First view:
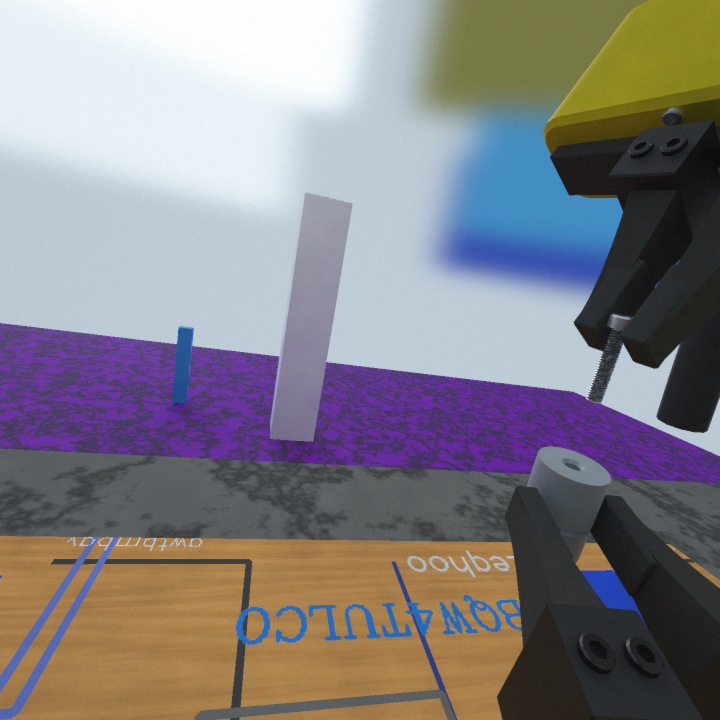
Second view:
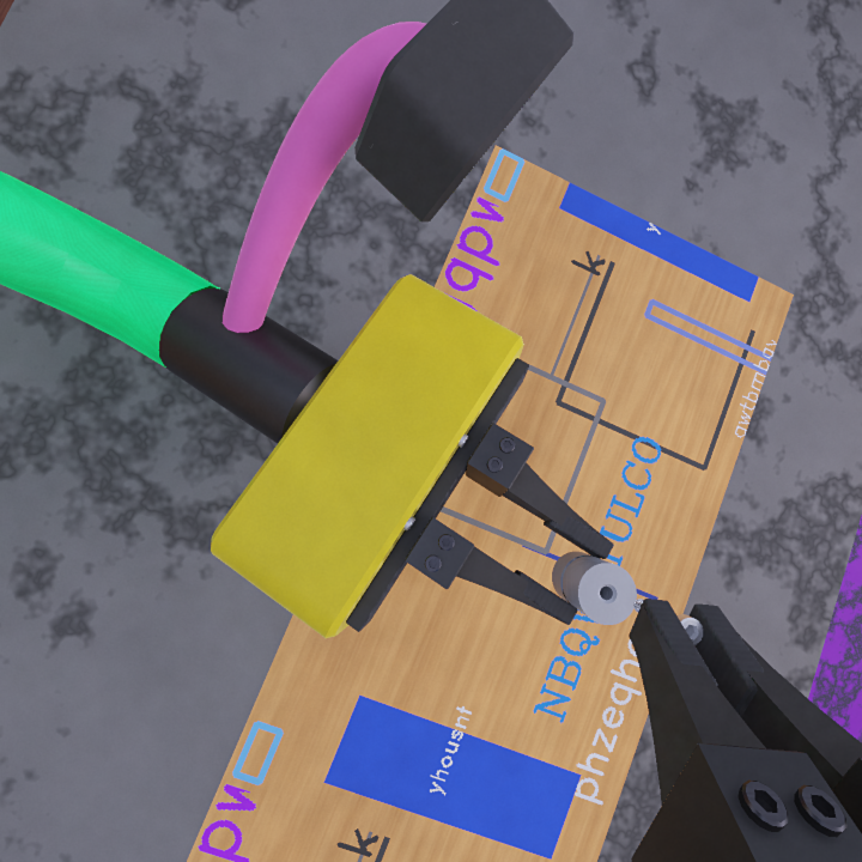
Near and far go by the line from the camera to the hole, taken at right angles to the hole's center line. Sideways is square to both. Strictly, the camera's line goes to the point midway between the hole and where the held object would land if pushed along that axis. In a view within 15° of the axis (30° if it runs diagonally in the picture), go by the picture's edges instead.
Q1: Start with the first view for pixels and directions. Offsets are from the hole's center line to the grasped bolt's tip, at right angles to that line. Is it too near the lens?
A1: Yes
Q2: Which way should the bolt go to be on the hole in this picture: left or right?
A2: right
